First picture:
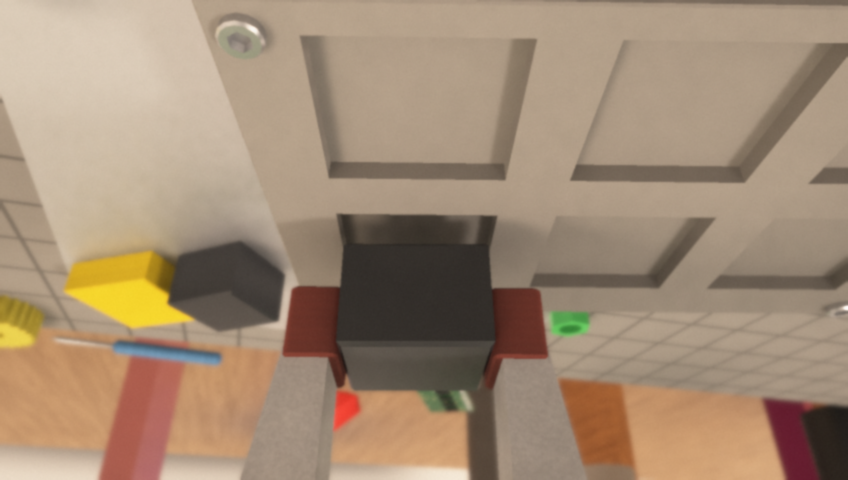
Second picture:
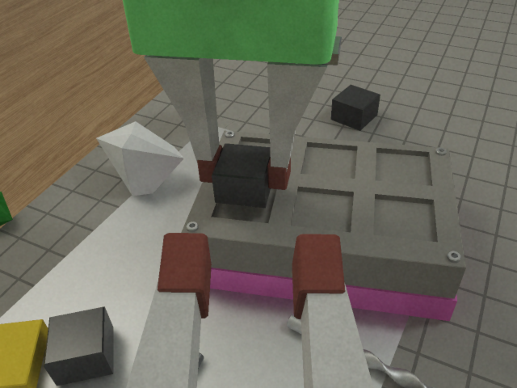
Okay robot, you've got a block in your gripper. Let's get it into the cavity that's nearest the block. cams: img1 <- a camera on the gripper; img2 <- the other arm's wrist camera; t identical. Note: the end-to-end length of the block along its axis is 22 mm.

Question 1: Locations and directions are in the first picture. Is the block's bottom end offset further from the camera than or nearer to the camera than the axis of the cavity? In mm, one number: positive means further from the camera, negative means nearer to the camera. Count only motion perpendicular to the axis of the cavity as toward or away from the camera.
-2

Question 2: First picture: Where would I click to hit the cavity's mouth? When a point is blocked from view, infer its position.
(416, 254)

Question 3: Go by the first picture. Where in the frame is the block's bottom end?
(415, 275)

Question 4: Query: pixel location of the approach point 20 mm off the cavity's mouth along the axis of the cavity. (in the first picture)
(415, 336)

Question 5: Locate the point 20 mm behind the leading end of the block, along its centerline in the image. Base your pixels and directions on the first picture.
(415, 363)

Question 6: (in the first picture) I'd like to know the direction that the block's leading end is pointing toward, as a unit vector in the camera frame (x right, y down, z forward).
[0.00, -0.86, 0.51]

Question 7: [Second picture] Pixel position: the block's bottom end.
(245, 189)

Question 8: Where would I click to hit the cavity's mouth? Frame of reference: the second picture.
(245, 200)

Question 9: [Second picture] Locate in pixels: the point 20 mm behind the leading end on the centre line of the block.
(243, 162)

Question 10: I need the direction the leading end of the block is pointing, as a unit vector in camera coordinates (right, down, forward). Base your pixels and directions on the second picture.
[0.03, 0.74, 0.67]

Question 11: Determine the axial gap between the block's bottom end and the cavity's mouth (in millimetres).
7 mm

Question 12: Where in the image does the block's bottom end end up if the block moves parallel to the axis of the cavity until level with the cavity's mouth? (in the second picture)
(246, 197)

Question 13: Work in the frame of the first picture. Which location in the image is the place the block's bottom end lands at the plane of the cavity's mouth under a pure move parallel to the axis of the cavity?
(416, 249)

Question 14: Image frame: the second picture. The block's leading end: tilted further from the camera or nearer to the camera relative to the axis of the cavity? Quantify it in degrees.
0 deg
